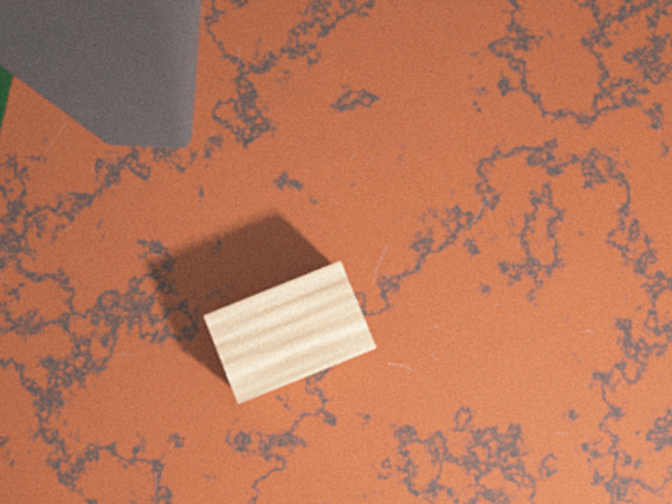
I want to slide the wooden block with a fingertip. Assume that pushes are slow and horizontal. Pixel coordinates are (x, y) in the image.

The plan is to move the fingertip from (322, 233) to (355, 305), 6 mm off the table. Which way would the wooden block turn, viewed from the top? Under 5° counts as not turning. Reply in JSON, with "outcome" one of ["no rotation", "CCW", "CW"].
{"outcome": "CW"}
